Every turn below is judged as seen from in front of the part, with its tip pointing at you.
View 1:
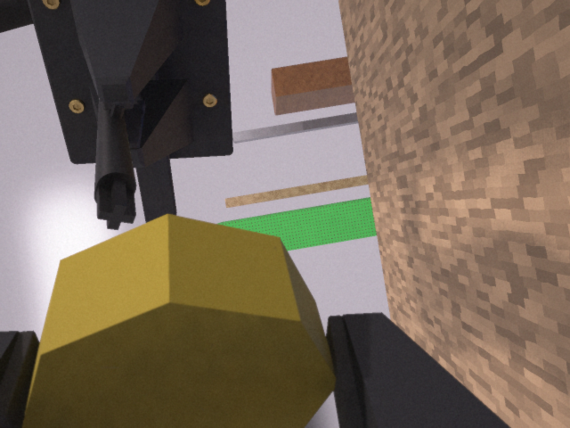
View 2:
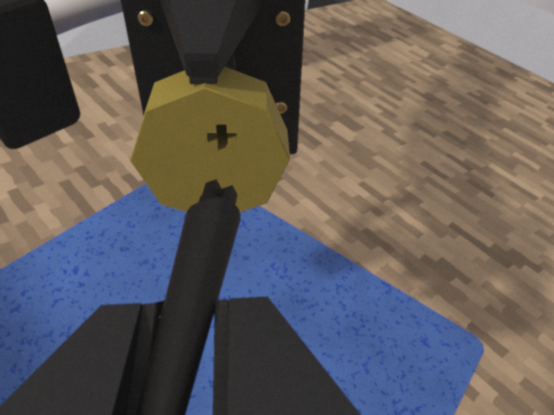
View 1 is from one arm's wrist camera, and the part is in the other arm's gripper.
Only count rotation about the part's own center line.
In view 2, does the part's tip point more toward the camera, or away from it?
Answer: away

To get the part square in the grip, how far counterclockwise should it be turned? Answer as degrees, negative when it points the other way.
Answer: +23

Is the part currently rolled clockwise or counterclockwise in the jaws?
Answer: clockwise
